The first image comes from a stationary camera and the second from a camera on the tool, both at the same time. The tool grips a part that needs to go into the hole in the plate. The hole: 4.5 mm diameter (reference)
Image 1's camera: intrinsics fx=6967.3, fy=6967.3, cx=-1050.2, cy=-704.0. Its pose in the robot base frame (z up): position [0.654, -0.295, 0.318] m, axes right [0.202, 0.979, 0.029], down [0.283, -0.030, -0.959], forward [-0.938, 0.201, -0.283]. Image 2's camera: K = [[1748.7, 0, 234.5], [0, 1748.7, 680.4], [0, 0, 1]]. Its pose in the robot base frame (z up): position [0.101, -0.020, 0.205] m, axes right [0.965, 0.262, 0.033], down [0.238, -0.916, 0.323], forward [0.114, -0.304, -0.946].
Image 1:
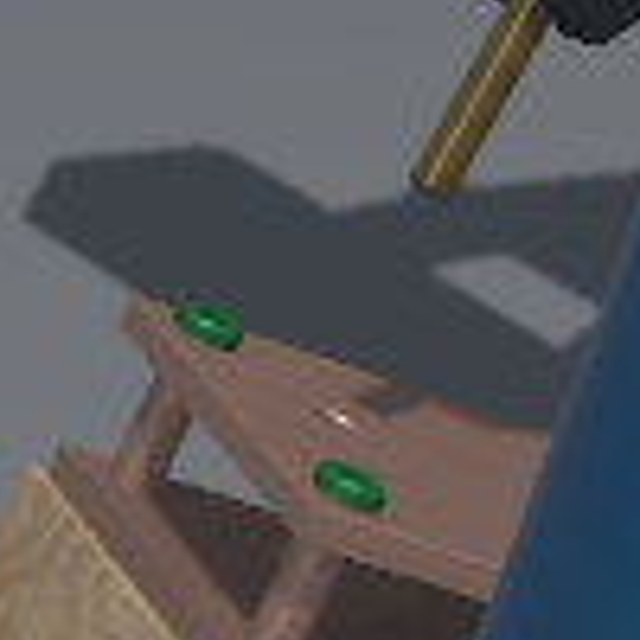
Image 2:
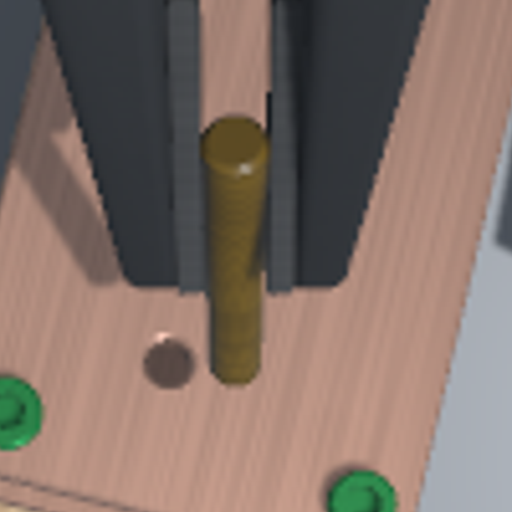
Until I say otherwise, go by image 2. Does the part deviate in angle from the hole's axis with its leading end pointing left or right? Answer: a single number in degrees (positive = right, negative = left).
7
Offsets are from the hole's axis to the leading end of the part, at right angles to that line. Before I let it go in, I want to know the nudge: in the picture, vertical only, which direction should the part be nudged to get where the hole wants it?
Up
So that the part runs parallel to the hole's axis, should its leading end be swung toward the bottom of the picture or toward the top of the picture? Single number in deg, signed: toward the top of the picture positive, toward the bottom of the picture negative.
12
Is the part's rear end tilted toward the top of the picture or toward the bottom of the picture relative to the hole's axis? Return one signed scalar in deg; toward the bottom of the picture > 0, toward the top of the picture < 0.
-12
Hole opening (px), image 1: [337, 422]
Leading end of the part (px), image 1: [428, 192]
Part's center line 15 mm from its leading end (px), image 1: [509, 48]
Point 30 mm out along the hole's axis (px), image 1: [477, 135]
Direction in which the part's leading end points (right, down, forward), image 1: [-0.50, 0.87, -0.02]
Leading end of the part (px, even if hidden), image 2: [234, 364]
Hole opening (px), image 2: [168, 361]
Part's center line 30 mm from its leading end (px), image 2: [234, 165]
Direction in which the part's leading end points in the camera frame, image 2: [0.00, 0.24, 0.97]
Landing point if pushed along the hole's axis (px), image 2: [201, 421]
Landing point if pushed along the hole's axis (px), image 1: [312, 428]
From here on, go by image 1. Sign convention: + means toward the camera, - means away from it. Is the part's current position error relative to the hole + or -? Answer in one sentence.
The error is +.
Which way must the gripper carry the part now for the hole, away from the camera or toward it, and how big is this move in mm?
Away from the camera, 6.1 mm.
